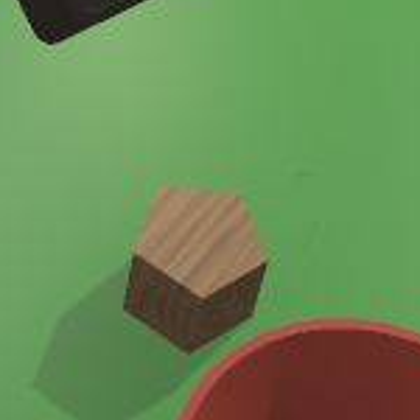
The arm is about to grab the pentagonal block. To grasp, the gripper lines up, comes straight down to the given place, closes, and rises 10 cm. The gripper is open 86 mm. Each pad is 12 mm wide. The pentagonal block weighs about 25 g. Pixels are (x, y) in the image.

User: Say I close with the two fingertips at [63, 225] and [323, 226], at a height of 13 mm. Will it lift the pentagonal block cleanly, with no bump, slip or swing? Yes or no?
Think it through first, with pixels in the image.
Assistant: Way in: clear.
The fingers overlap it by 23 mm from their tips.
Width at the pads: 28 mm
Once gripped, the pads press on it about 20° from head-on.
Weight: about 25 g
Center of mass: [193, 266], 17 mm horizontally from the middle of where it's gripped
The pads can hold that.
Answer: Yes
